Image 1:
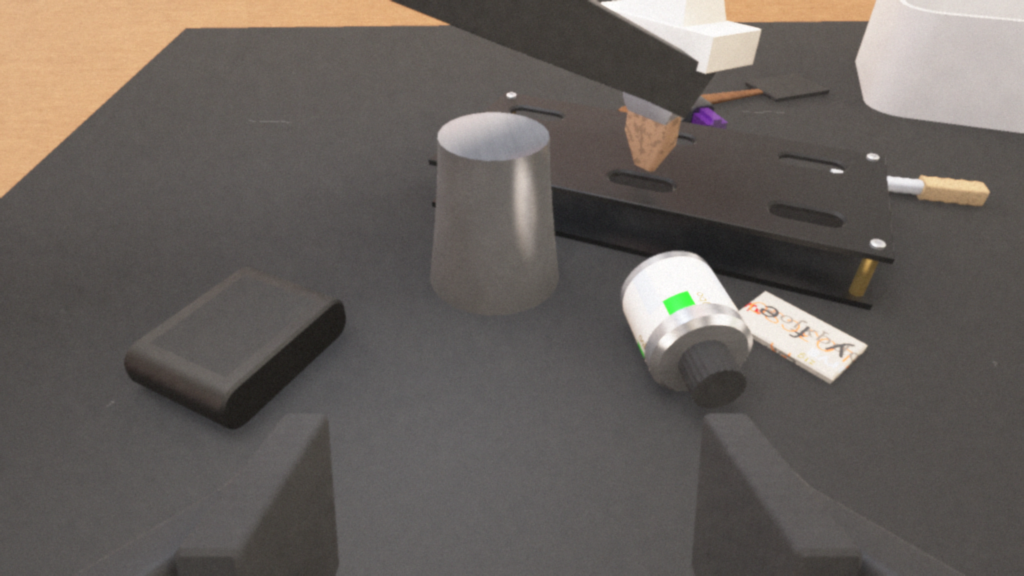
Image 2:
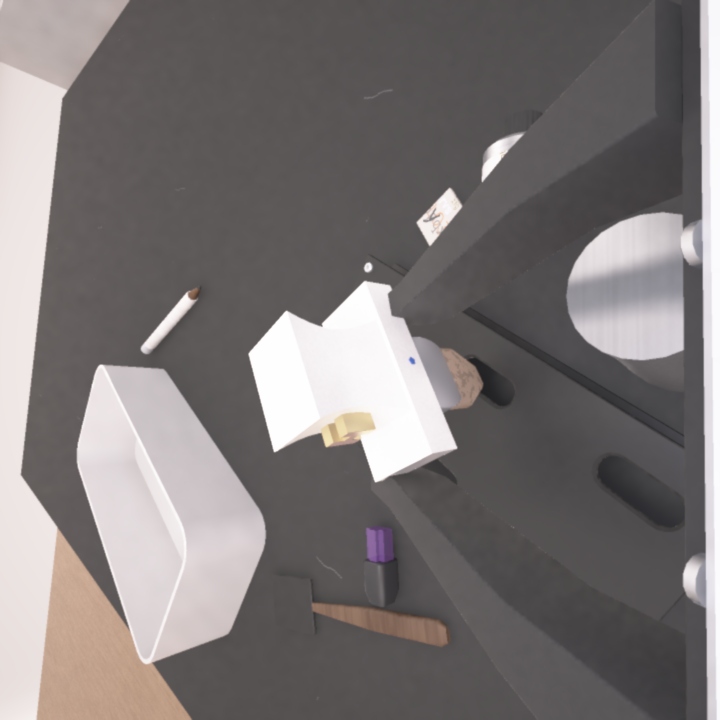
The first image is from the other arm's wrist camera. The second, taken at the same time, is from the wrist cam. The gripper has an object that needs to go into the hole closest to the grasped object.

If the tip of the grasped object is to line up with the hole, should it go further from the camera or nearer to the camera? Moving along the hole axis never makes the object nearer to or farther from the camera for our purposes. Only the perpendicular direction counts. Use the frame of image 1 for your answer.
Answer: Further

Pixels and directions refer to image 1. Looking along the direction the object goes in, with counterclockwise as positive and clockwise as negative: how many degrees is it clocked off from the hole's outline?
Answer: -31°

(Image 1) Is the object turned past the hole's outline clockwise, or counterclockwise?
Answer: clockwise

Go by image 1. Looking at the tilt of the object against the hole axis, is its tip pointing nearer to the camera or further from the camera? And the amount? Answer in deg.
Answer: Nearer, 5°

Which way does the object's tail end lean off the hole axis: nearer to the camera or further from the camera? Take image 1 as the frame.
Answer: Further

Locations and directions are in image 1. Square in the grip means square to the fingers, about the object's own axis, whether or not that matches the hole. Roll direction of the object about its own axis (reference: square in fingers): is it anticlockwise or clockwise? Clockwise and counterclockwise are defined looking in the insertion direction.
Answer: Anticlockwise

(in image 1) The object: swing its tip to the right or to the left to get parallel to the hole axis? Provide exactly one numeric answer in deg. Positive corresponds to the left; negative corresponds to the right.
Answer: -1

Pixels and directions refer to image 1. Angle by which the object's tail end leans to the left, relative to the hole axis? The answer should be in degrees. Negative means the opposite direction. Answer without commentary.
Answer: -1
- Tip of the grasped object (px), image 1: (644,167)
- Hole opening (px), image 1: (641,180)
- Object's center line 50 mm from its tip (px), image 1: (668,32)
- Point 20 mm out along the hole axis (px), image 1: (648,133)
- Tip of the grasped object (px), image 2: (475,377)
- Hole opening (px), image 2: (484,381)
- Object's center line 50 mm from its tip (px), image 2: (382,379)
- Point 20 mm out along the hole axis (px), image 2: (455,378)
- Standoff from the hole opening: 6.5 mm
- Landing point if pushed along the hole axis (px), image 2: (484,378)
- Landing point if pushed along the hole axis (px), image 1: (642,181)

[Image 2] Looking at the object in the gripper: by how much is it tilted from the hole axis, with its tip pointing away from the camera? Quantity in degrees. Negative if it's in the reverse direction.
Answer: -3

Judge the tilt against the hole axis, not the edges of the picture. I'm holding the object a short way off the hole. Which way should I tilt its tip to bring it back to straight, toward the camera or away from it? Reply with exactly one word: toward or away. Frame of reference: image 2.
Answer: away
